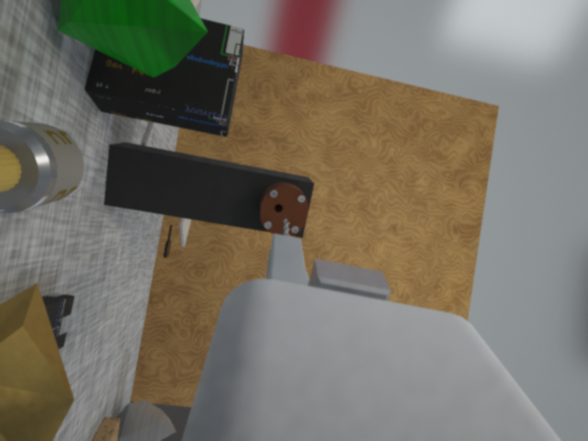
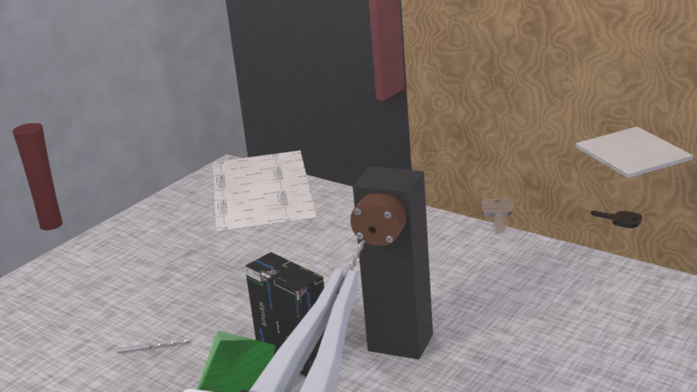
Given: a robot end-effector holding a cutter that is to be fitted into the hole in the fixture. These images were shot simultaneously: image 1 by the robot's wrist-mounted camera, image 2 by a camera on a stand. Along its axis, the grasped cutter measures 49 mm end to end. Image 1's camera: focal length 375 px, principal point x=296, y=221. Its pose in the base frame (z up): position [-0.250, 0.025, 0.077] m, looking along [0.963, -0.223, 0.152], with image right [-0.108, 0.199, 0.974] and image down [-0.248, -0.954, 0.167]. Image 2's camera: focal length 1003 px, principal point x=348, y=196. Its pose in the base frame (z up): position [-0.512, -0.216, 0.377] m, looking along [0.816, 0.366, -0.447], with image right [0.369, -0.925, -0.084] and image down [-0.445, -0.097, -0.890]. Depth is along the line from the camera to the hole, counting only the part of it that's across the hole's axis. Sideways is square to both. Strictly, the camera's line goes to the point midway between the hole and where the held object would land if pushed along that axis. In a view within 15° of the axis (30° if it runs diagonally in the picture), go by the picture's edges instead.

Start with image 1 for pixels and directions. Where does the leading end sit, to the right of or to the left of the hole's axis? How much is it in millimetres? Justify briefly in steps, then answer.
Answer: Leading end at x=286, y=221, hole at x=278, y=208
Gap along the axis ≈ 19.7 mm
Pushed straight in, it lands at x=283, y=212
Its miss has a component of 5.2 px right
Scale that way ≈ 1.75 px/mm
Offset = 5.2 / 1.75 = 3.0 mm
So: 3.0 mm right
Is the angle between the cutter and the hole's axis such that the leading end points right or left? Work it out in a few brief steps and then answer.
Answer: Leading end at x=286, y=221
10 mm back along its center line: x=286, y=228
If it were straight, that would be at x=288, y=226
The difference has a component of 1.7 px left
At about 2.02 px/mm, that's 1.7 / 2.02 = 0.8 mm
Its rear end leans asin(0.8 / 10) = 5° that way, so its leading end points right
So: right
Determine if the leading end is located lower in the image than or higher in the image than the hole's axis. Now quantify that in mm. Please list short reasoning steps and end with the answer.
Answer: Leading end at x=286, y=221, hole at x=278, y=208
Gap along the axis ≈ 19.7 mm
Pushed straight in, it lands at x=283, y=212
Its miss has a component of 4.8 px toward the bottom of the picture
Scale that way ≈ 1.71 px/mm
Offset = 4.8 / 1.71 = 2.8 mm
So: 2.8 mm lower
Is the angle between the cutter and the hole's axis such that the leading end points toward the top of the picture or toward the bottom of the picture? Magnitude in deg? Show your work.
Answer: Leading end at x=286, y=221
10 mm back along its center line: x=286, y=228
If it were straight, that would be at x=288, y=226
The difference has a component of 1.8 px toward the bottom of the picture
At about 1.95 px/mm, that's 1.8 / 1.95 = 0.9 mm
Its rear end leans asin(0.9 / 10) = 5° that way, so its leading end points toward the top of the picture
So: 5° up
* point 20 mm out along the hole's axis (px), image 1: x=280, y=216
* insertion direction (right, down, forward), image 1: [-0.11, -0.25, 0.96]
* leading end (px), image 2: x=363, y=241
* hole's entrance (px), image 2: x=372, y=230
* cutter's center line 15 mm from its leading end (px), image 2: x=356, y=256
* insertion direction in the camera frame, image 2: [0.37, -0.44, 0.82]
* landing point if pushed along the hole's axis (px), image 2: x=375, y=225
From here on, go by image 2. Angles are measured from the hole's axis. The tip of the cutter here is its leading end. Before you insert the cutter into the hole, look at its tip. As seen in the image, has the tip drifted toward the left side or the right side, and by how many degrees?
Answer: The left side, 7 degrees
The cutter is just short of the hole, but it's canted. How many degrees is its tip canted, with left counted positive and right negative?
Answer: +7°
